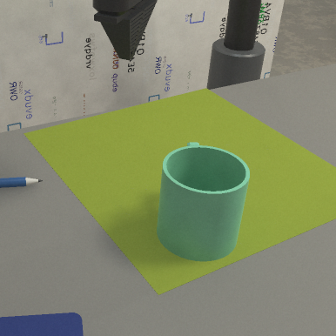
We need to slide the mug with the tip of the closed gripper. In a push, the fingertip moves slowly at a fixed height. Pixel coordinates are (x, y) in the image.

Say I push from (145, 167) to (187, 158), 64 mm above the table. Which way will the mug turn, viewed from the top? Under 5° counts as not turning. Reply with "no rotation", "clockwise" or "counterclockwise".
clockwise
